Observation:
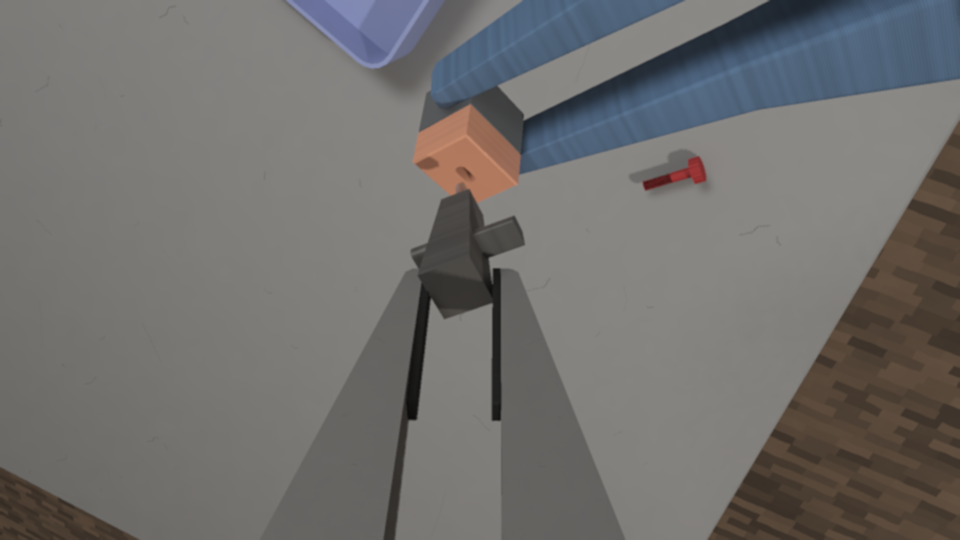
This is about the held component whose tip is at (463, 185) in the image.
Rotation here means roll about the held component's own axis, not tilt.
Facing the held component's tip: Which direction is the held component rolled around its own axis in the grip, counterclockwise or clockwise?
Clockwise
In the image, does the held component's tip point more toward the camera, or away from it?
Away
